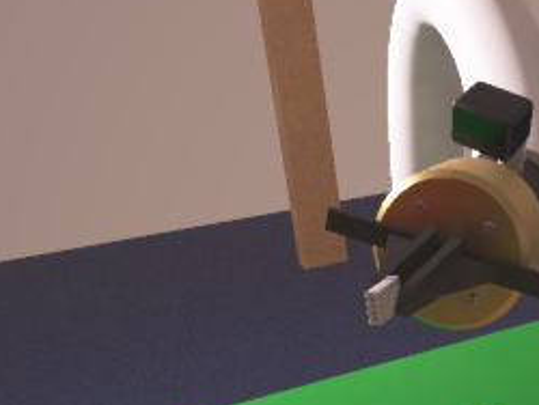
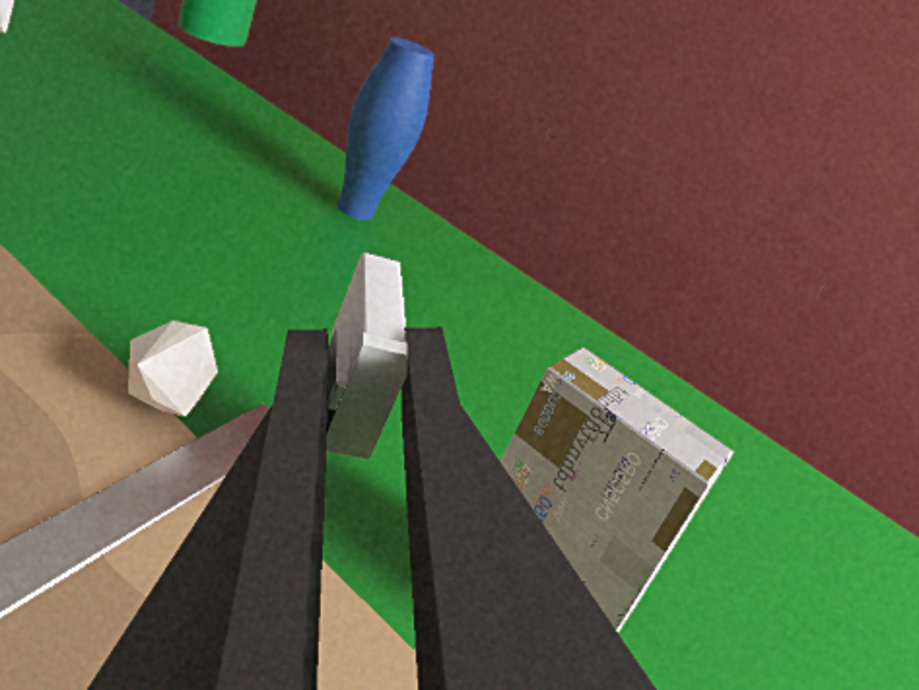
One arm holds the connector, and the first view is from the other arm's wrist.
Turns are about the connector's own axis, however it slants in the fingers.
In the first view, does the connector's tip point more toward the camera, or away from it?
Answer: Toward

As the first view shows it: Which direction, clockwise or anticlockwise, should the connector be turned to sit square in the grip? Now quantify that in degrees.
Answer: 17.9° clockwise
